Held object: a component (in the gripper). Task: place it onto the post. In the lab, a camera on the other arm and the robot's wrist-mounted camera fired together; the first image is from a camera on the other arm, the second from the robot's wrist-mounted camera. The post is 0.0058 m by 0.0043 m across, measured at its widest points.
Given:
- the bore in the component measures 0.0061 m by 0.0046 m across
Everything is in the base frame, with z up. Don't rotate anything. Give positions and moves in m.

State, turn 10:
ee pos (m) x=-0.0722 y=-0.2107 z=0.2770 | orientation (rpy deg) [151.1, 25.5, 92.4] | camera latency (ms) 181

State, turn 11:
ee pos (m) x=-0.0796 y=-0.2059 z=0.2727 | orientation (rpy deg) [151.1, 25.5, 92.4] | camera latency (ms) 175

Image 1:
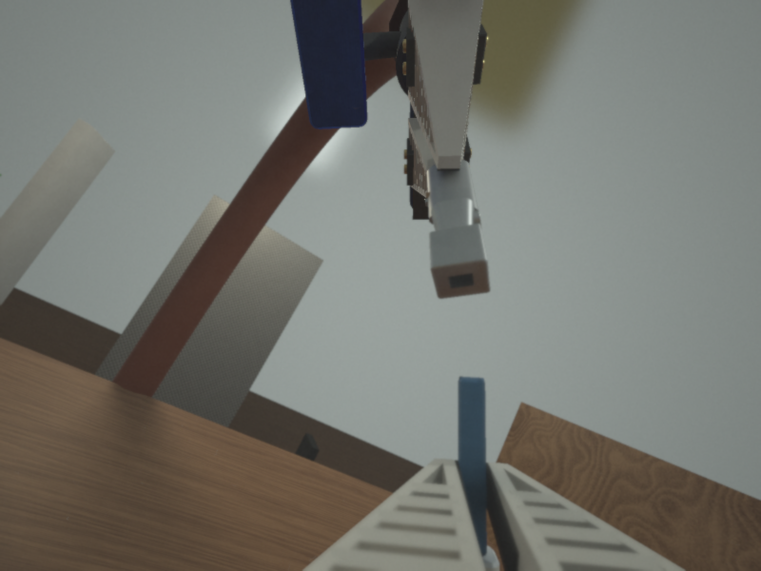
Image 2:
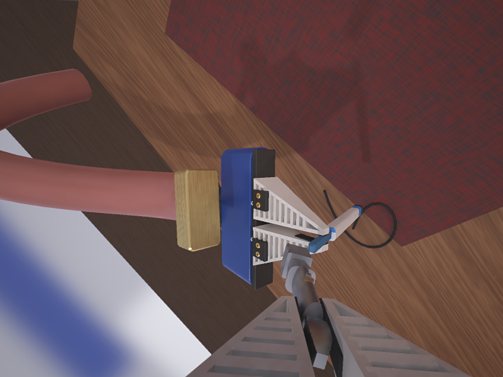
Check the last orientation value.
[151.1, 25.5, 92.4]

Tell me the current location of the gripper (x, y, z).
x=-0.0796 y=-0.2059 z=0.2727
